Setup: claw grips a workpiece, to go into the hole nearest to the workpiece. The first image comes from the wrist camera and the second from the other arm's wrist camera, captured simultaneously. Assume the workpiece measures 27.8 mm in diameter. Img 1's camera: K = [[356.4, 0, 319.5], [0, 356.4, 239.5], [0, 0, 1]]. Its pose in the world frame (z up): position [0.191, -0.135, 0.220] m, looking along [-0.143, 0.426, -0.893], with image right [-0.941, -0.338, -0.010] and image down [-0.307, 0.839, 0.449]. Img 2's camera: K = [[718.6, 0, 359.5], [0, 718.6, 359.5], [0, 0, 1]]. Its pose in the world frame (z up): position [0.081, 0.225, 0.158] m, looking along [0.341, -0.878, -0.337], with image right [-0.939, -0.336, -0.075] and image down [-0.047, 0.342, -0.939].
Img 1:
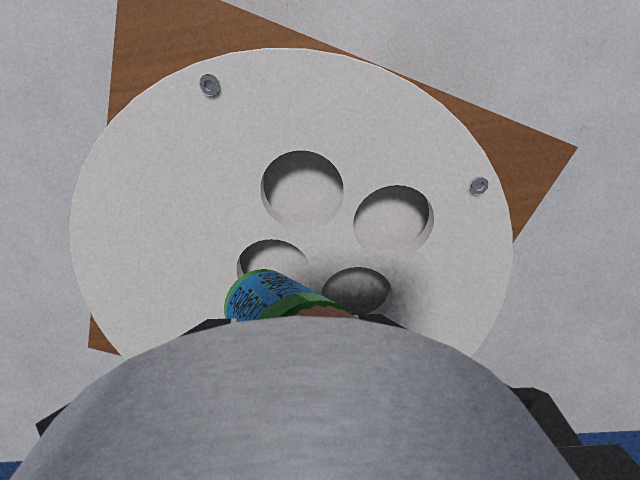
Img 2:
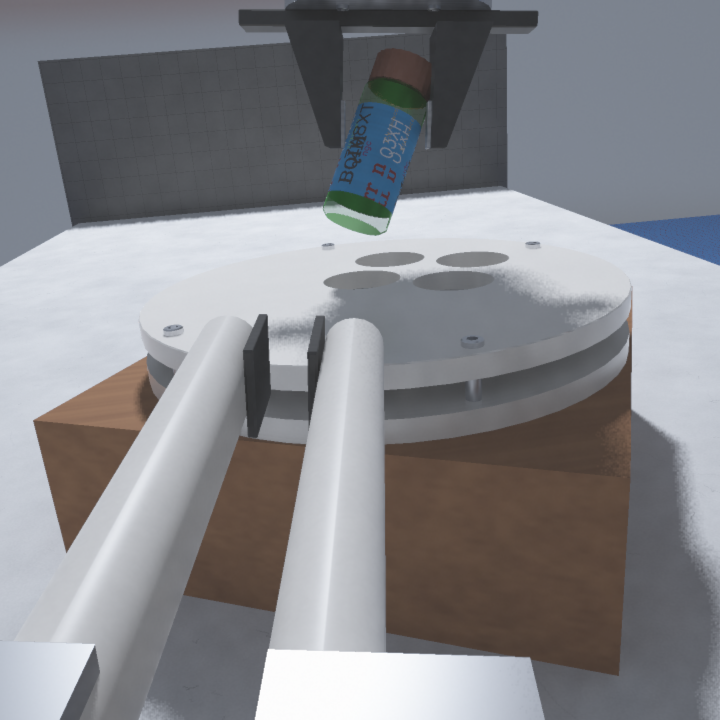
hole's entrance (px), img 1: (273, 272)
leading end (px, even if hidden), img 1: (261, 304)
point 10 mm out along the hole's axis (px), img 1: (270, 285)
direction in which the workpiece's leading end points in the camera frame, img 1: [-0.38, -0.06, 0.92]
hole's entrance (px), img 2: (361, 279)
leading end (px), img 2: (353, 224)
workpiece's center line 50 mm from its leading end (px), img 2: (392, 110)
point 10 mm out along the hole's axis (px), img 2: (360, 255)
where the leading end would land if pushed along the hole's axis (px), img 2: (357, 279)
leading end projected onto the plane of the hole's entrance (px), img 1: (269, 272)
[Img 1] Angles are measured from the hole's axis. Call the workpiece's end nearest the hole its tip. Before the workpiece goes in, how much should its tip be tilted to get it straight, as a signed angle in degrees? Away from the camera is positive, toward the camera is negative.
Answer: -27.9°
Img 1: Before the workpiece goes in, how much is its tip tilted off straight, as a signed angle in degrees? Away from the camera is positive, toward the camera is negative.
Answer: +27.9°
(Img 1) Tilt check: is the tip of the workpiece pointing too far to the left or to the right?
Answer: left
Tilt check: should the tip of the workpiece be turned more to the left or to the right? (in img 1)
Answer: right
